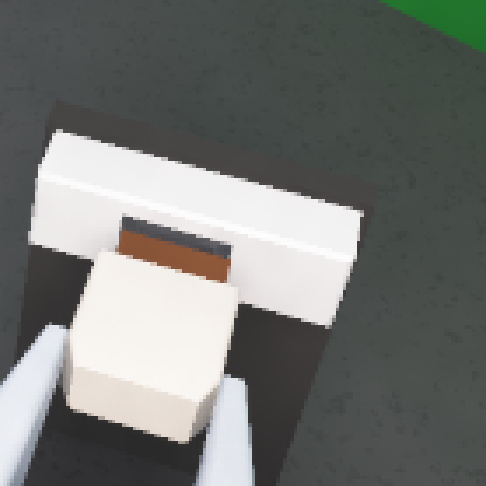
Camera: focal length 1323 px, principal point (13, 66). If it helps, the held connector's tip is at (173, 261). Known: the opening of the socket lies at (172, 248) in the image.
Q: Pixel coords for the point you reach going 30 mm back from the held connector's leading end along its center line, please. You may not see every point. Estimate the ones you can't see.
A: (142, 366)

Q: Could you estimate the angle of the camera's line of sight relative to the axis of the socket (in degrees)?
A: 45°

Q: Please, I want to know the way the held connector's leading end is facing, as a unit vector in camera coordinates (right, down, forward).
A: [0.29, -0.58, 0.76]

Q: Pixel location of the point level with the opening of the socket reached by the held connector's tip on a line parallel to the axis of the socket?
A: (175, 254)

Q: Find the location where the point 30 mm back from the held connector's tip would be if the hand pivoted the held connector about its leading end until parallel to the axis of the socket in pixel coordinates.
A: (142, 366)

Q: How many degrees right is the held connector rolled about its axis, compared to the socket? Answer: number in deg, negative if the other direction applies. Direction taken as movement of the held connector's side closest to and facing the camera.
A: 0
